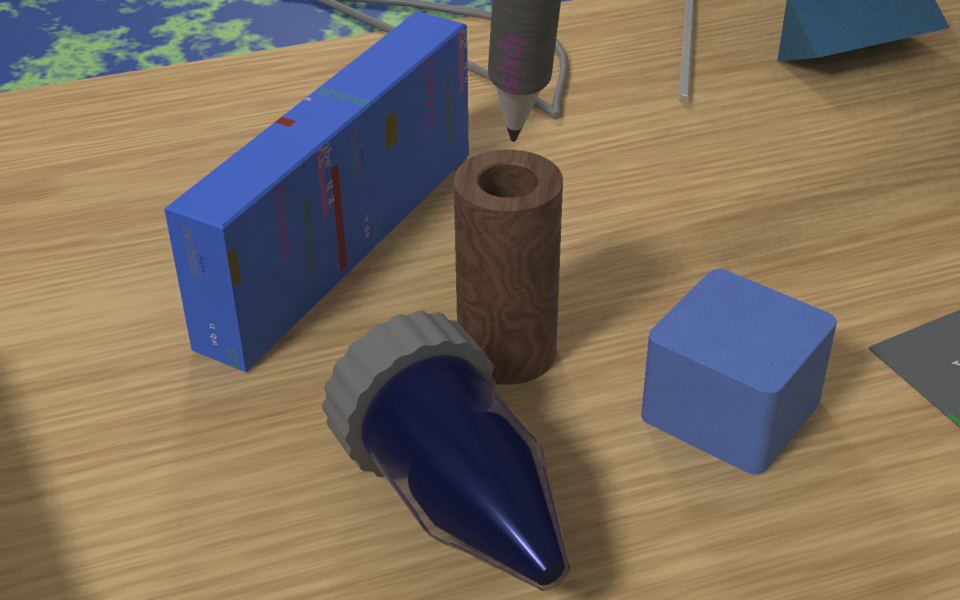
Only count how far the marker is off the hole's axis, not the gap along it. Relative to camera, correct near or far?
Far

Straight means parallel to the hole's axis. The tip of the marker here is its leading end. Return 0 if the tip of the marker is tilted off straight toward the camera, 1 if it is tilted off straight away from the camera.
1

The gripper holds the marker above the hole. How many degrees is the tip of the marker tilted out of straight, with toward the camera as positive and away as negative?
-16°

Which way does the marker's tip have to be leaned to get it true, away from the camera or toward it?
Toward

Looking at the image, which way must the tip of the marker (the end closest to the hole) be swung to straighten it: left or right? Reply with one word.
right

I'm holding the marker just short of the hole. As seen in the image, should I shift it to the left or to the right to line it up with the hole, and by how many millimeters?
To the left, 1 mm

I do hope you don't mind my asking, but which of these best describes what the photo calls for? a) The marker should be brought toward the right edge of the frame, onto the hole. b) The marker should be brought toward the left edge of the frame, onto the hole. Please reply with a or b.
b

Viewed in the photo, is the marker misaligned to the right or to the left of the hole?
Right
